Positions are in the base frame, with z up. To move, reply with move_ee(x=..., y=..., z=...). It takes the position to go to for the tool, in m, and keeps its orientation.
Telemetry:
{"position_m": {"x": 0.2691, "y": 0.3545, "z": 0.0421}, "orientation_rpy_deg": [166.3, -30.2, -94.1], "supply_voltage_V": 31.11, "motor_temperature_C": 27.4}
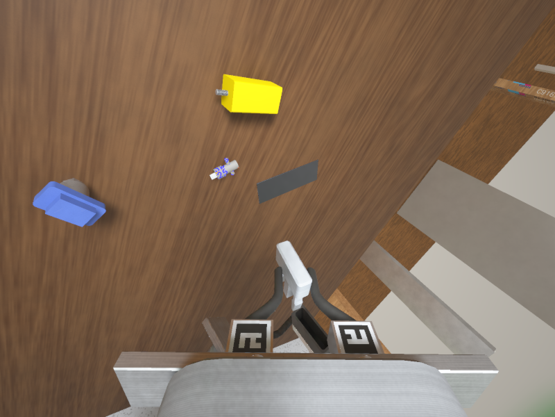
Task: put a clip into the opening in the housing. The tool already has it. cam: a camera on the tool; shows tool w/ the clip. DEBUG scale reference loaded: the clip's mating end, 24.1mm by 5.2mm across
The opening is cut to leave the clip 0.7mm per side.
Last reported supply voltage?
31.11 V
